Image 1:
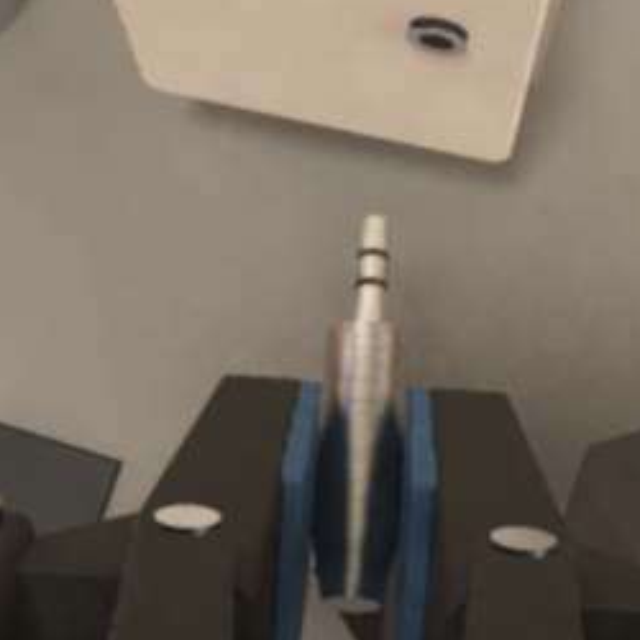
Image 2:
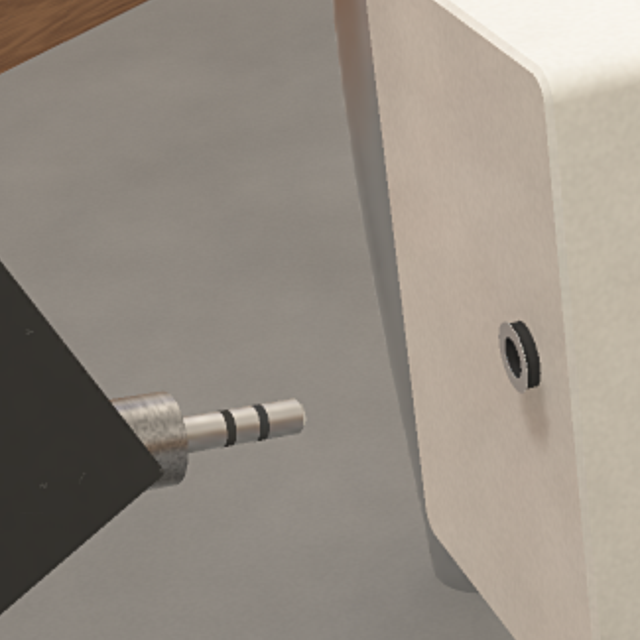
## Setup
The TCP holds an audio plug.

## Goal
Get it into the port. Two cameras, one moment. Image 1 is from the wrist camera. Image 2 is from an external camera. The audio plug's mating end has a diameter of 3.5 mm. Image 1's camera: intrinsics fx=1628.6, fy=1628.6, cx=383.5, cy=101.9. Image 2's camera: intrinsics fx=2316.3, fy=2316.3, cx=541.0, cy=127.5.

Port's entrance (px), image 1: [436, 41]
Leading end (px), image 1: [375, 220]
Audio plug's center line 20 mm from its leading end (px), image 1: [364, 390]
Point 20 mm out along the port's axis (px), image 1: [398, 204]
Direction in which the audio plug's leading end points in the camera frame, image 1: [0.06, -0.85, 0.52]
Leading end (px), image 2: [300, 415]
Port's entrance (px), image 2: [513, 357]
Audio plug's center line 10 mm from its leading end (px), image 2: [207, 431]
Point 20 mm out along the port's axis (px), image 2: [325, 409]
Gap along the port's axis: 22 mm
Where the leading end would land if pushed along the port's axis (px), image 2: [506, 358]
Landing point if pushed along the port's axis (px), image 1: [418, 41]
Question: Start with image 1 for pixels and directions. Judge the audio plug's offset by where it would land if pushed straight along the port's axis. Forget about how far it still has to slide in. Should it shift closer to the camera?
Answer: Yes
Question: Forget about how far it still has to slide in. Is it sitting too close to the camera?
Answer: No
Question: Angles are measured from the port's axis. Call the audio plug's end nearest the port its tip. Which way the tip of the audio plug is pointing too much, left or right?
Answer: It points too much to the left.
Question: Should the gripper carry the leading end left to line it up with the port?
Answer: No
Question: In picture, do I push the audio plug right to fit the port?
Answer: Yes
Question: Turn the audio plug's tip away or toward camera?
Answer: toward
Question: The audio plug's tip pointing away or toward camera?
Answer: away
